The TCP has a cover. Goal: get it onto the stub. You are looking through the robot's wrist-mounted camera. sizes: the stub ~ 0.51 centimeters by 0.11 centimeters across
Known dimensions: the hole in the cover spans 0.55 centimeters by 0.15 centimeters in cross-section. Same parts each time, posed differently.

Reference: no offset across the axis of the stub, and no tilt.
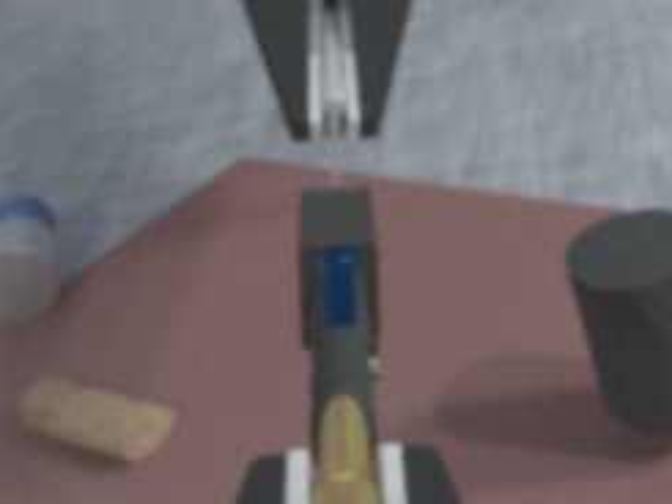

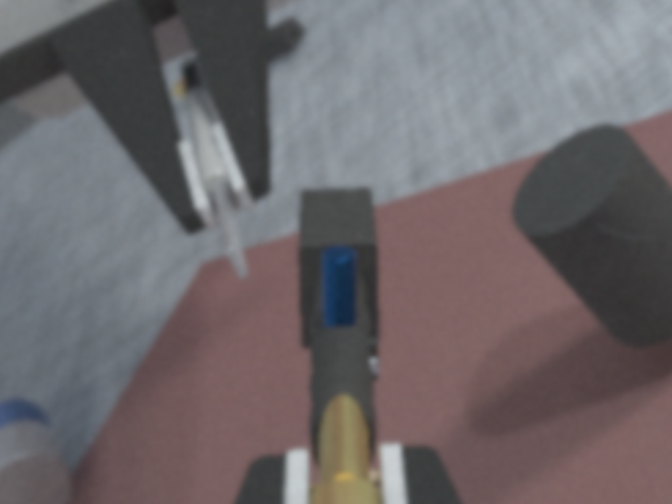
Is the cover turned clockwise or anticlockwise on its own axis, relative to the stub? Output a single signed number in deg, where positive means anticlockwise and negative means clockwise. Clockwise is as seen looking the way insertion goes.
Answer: -24
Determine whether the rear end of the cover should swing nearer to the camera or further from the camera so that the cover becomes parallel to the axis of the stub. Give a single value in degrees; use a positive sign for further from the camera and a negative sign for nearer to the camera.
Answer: -2
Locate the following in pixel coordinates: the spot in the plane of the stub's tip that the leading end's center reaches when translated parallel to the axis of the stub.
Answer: x=329, y=217
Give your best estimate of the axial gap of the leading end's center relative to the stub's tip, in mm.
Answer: 7

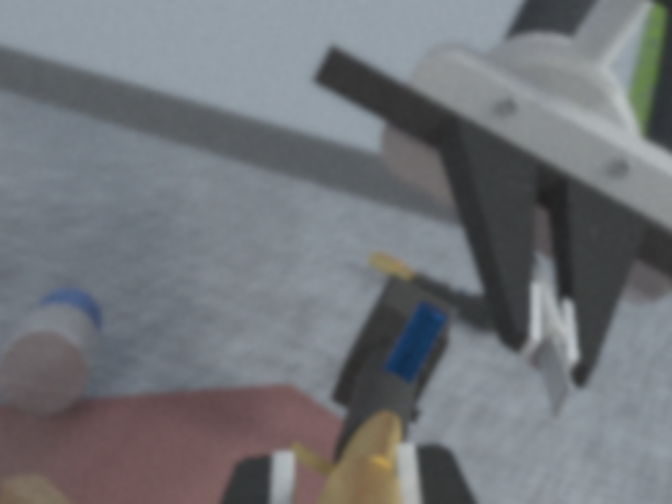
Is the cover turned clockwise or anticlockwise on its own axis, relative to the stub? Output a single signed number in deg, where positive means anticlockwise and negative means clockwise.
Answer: -1
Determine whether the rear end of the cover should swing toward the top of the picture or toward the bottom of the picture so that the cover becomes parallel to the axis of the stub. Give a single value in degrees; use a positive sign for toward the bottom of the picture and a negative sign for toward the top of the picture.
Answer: -2
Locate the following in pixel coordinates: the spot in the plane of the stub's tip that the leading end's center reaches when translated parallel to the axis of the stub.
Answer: x=399, y=330
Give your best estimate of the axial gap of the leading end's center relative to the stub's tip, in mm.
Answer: 1

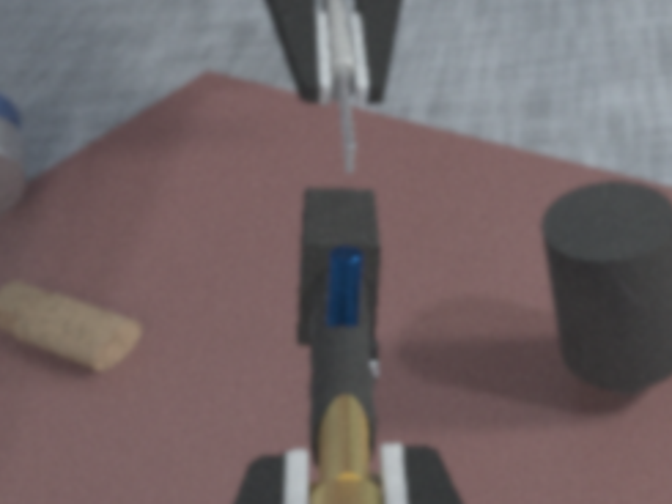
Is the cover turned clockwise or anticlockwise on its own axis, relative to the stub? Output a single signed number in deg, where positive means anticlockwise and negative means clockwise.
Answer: 0
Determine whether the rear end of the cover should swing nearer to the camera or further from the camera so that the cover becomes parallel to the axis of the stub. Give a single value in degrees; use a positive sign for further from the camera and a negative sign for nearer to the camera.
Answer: 6
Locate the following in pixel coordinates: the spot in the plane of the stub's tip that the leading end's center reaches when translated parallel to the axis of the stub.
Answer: x=330, y=155
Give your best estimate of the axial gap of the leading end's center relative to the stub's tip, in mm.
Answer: 25

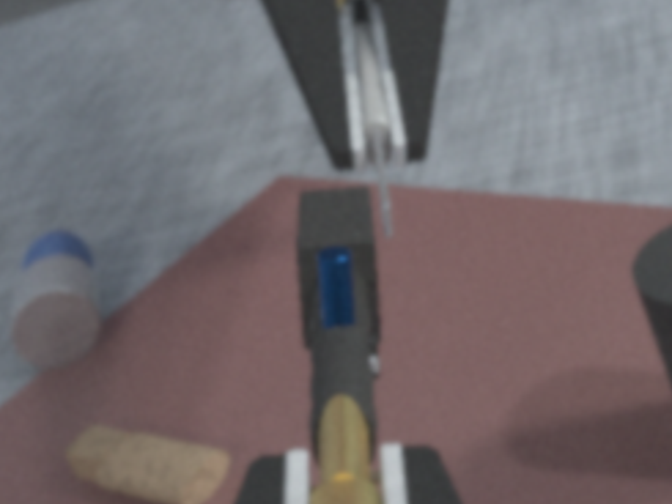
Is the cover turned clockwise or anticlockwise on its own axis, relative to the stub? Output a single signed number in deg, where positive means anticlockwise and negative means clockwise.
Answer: -2
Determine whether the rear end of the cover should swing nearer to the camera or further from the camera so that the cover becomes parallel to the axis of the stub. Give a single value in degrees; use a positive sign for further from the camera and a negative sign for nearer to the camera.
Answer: 0
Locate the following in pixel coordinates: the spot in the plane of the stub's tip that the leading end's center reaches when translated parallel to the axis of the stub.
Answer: x=337, y=230
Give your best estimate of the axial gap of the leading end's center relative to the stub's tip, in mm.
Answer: 1

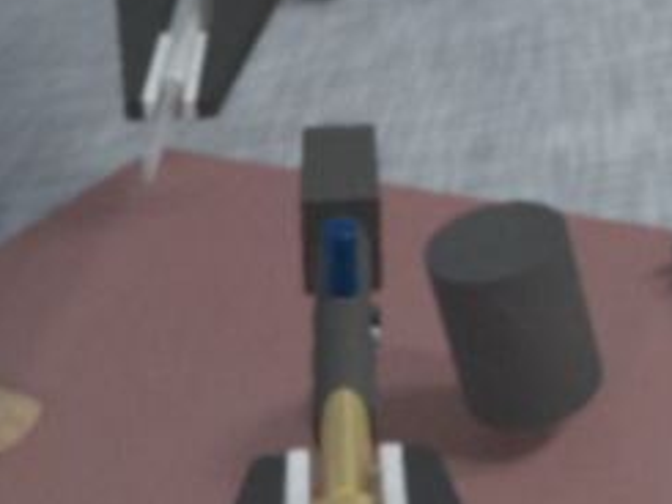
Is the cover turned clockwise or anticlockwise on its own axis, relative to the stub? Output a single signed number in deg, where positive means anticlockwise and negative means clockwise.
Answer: 1
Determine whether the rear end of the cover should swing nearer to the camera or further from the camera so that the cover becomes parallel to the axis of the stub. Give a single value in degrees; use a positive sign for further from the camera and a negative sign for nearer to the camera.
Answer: -10
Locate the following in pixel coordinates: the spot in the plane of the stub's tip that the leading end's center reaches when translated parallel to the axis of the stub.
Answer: x=338, y=138
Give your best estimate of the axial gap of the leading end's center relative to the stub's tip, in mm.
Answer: 12

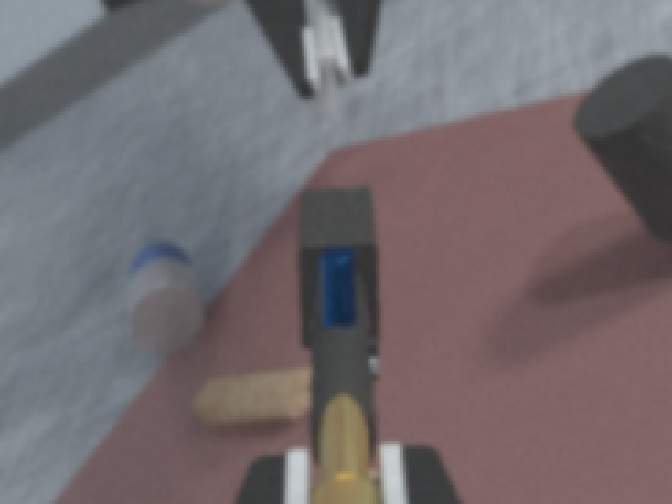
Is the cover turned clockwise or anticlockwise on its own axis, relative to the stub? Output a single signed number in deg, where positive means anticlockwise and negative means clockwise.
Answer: -20
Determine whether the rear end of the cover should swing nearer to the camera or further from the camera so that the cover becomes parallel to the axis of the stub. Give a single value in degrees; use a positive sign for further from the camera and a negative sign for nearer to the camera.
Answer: -1
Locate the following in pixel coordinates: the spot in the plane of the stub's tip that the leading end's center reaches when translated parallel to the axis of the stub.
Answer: x=333, y=110
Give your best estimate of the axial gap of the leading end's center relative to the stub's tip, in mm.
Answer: 58

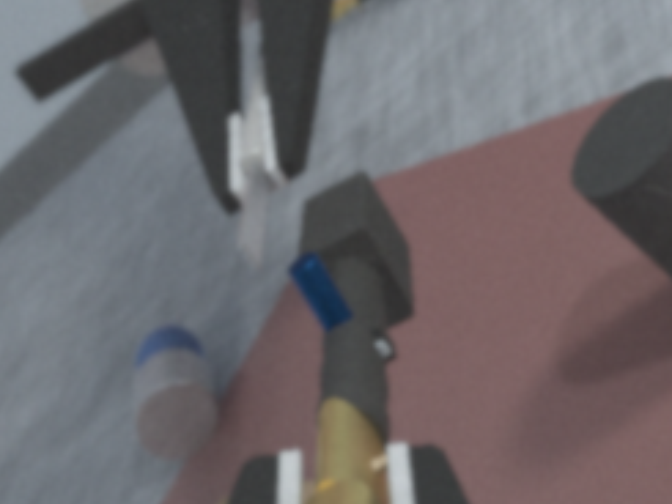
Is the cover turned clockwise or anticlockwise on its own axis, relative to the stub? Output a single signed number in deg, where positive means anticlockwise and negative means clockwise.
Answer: -2
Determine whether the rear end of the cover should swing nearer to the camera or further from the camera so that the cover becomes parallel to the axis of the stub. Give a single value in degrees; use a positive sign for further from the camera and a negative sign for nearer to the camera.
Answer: -1
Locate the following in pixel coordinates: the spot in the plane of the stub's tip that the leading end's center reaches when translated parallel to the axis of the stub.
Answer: x=355, y=206
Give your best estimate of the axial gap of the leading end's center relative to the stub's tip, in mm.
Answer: 6
